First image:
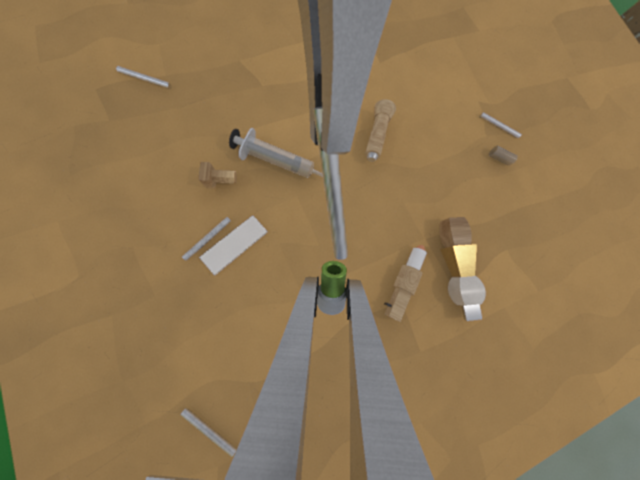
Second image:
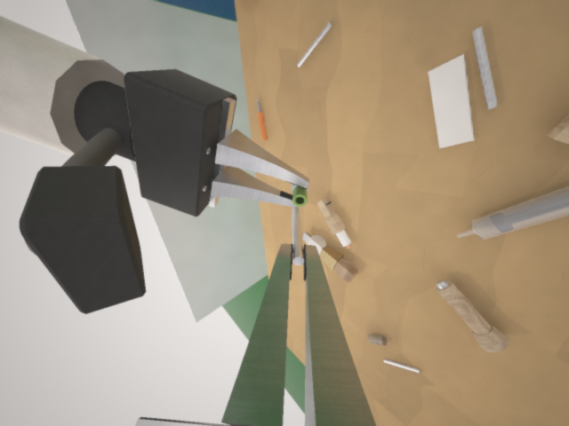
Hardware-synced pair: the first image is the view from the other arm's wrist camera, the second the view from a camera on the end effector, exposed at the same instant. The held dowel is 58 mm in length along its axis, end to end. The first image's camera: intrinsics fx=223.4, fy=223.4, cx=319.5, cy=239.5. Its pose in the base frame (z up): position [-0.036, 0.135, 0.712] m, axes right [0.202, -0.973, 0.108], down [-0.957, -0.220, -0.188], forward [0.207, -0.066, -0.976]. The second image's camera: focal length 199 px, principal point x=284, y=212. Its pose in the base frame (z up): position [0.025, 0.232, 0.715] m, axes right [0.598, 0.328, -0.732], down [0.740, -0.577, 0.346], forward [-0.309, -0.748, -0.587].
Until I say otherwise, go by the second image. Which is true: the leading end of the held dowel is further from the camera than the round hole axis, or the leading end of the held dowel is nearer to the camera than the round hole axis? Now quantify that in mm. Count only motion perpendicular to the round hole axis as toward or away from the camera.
Further, 1.3 mm
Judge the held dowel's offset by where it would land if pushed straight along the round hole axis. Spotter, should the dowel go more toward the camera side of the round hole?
Yes
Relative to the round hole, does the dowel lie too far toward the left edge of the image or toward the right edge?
It lies too far toward the left edge.
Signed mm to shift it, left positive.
-3.2 mm
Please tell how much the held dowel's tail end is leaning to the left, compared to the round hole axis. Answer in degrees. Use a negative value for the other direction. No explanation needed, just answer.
-3
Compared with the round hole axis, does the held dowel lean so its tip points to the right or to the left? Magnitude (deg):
Left, 3°
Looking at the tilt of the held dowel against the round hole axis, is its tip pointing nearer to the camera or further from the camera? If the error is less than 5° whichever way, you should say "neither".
Further
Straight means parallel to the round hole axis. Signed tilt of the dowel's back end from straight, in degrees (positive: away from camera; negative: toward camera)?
-10°
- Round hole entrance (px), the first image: x=334, y=268
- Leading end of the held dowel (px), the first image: x=341, y=255
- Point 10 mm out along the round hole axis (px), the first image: x=335, y=252
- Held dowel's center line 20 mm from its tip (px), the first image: x=336, y=216
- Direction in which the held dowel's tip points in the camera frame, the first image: [0.15, 0.80, 0.58]
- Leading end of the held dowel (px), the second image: x=295, y=210
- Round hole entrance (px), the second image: x=299, y=201
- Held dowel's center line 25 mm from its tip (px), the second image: x=296, y=227
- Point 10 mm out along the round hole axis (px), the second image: x=299, y=208
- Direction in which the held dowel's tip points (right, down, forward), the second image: [0.02, -0.50, 0.87]
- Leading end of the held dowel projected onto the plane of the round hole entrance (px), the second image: x=296, y=202
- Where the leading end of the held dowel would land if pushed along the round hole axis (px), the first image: x=339, y=272
